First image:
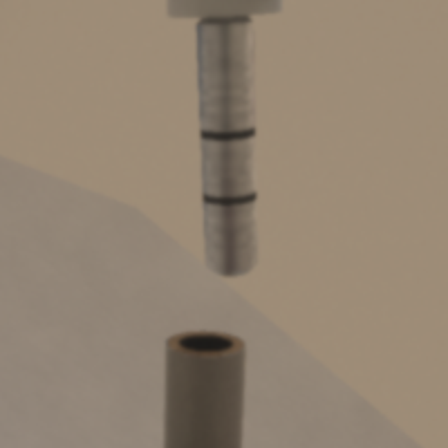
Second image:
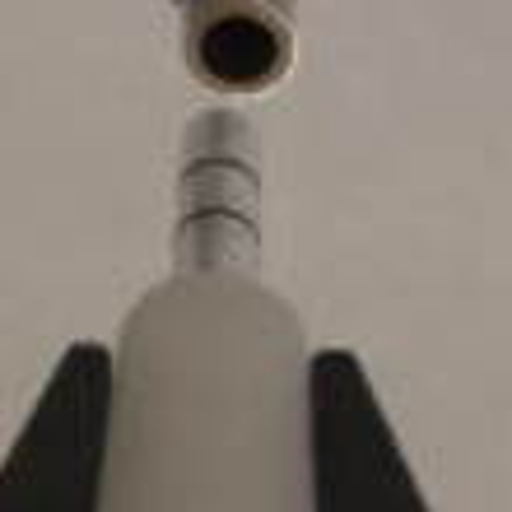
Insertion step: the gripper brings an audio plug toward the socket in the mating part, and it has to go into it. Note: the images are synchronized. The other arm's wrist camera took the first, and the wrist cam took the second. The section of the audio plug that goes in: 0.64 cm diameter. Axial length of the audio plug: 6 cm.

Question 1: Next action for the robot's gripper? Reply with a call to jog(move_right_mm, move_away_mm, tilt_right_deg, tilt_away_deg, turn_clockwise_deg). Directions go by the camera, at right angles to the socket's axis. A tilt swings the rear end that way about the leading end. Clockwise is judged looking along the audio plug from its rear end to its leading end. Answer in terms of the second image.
jog(1.2, -3.0, 0, 6, 0)
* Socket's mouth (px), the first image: (205,343)
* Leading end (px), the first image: (231,270)
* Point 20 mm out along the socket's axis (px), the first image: (210,181)
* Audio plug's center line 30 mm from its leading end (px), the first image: (224,13)
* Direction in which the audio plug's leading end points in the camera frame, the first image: [0.05, 0.94, 0.34]
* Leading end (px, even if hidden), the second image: (221,138)
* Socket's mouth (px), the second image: (238,49)
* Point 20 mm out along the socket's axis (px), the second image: (235,188)
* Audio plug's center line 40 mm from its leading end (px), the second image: (208,446)
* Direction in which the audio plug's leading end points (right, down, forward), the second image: [0.04, -0.40, 0.91]
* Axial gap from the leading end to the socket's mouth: 9 mm
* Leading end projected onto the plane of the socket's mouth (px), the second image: (222,79)
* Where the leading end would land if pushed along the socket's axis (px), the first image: (229,340)
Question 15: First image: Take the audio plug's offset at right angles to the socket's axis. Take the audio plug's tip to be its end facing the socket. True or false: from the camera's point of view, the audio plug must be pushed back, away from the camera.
False
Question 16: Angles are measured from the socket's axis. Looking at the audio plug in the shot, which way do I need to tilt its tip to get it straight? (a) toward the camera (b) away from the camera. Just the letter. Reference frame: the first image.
a
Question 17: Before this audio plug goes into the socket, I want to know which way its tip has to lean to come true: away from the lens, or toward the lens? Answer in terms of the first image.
Toward the lens
